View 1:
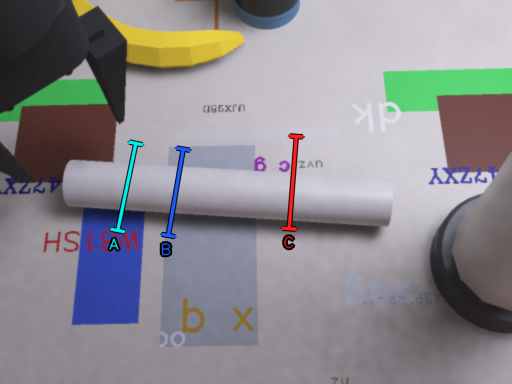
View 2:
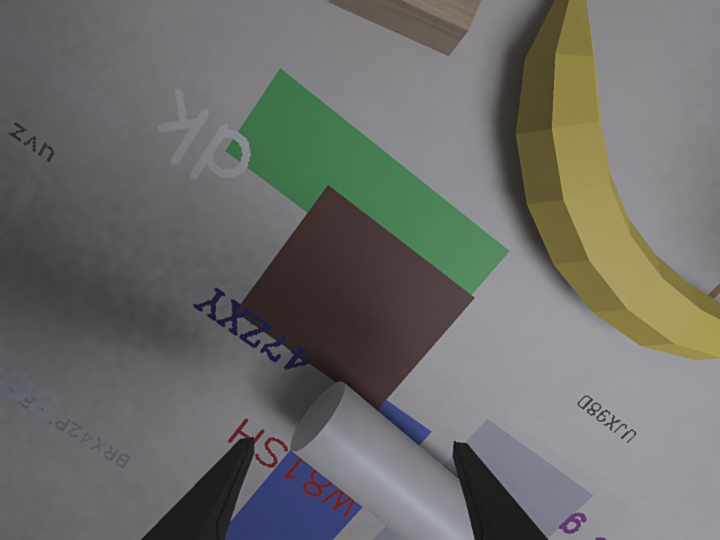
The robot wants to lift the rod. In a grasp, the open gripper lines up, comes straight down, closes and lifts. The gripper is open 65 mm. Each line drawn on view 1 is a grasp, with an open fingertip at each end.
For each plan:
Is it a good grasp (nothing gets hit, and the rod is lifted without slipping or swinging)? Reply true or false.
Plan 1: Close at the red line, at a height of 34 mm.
false
